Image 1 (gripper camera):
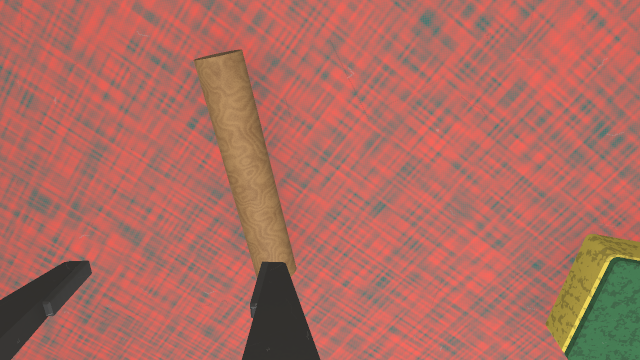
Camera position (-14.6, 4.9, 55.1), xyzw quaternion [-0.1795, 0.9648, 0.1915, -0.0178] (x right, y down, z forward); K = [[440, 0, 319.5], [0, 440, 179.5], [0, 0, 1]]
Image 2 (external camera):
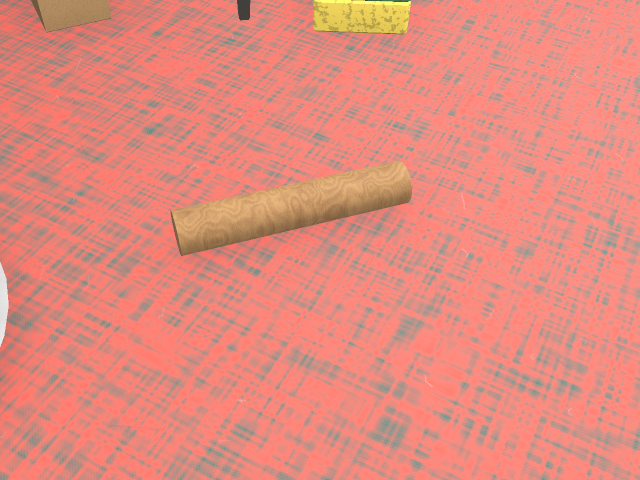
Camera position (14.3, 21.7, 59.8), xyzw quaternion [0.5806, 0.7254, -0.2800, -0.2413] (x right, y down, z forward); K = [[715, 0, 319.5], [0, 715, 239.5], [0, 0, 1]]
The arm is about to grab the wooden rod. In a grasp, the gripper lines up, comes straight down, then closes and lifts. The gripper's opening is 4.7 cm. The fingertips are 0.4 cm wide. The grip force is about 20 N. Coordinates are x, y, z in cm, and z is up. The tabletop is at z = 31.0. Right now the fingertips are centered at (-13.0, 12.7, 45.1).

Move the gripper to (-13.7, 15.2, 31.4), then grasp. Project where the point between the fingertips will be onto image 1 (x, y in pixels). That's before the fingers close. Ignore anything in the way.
(256, 173)

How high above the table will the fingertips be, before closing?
0.4 cm

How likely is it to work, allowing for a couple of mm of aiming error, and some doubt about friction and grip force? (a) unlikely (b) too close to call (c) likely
c

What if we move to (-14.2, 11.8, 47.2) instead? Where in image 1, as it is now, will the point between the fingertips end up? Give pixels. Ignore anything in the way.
(206, 306)

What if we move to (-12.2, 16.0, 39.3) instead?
(185, 245)

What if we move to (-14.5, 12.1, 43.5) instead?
(244, 235)

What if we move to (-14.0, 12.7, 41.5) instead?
(238, 218)
